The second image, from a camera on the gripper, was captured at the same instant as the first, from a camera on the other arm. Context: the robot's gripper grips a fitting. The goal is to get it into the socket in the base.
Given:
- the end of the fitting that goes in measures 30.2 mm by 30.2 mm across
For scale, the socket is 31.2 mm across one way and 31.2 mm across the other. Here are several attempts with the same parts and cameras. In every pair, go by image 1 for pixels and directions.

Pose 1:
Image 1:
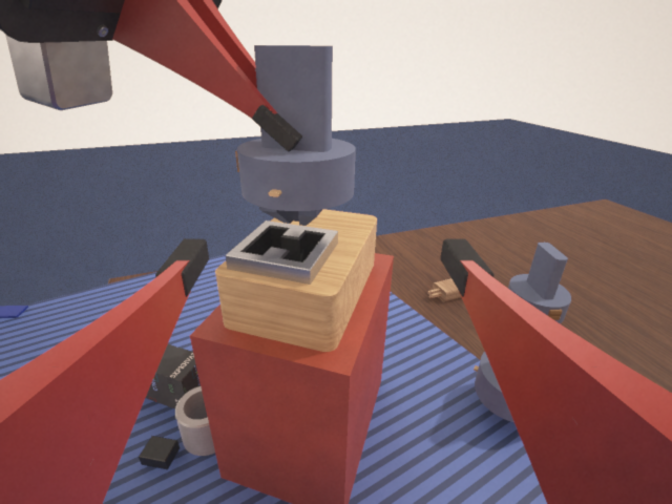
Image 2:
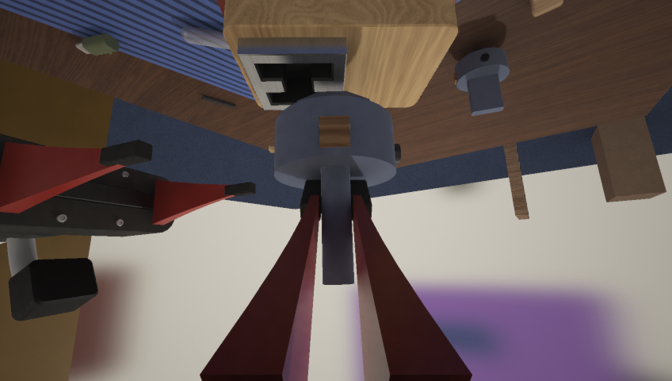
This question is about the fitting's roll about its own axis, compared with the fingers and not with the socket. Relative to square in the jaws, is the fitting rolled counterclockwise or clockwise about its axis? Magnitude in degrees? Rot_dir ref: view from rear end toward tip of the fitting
0 degrees
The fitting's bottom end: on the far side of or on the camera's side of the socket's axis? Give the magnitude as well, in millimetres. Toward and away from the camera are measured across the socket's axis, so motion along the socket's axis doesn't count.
far side, 14 mm
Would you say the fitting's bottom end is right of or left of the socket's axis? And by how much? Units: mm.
right, 8 mm

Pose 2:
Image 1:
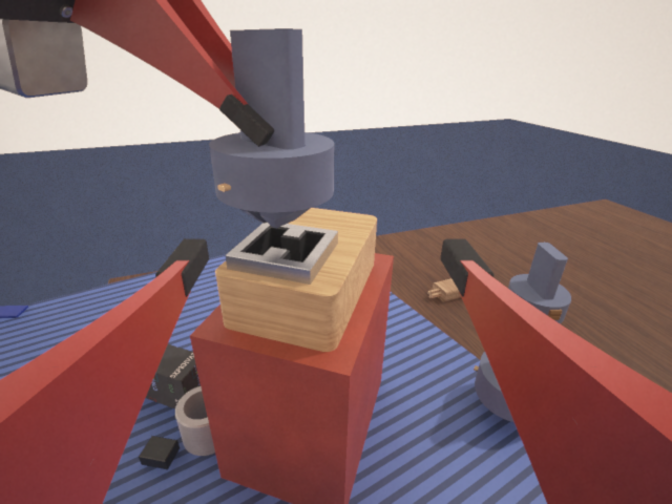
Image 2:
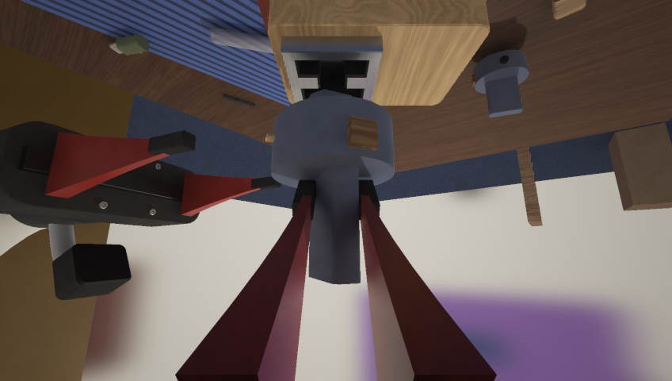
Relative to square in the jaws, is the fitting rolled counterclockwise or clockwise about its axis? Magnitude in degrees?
clockwise, 22 degrees
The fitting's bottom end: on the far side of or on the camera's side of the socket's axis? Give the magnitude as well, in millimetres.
far side, 2 mm
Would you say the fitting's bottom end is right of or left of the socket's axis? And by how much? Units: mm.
left, 3 mm

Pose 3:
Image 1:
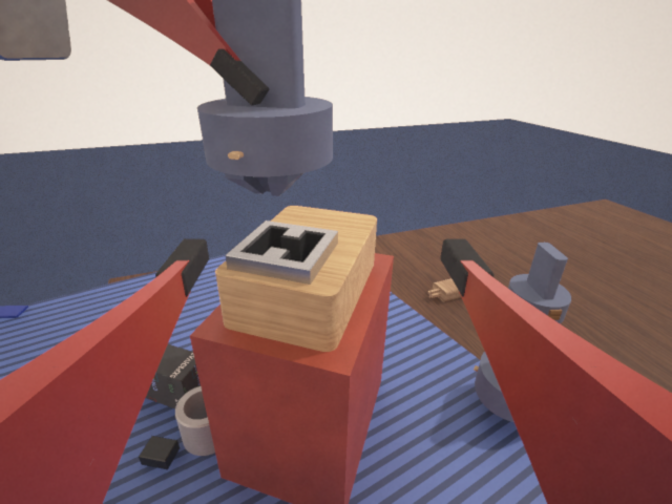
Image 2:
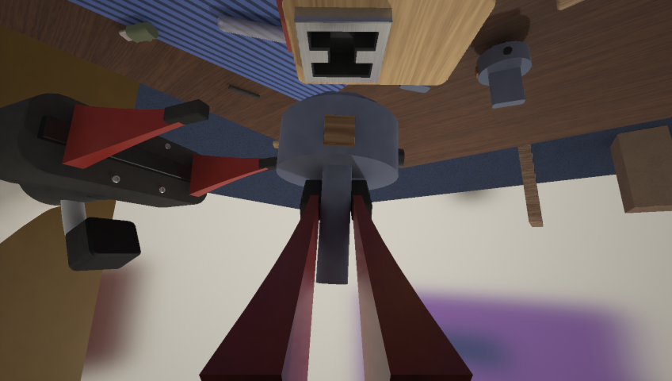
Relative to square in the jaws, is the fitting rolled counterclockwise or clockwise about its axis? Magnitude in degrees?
clockwise, 1 degree
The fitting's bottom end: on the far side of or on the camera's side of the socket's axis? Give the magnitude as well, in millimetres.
far side, 2 mm
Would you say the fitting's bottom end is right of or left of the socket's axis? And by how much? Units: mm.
left, 4 mm
